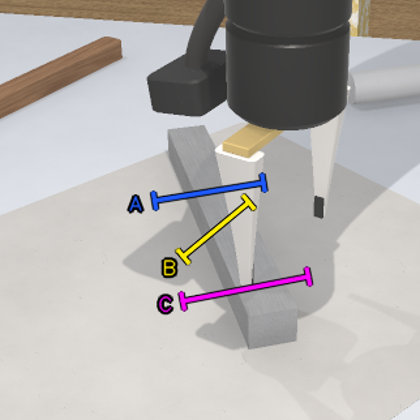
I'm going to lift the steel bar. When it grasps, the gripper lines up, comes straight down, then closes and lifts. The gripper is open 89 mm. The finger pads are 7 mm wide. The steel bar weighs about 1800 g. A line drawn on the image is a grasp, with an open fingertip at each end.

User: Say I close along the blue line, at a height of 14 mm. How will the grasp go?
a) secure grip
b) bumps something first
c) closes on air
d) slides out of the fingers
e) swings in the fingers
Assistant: e
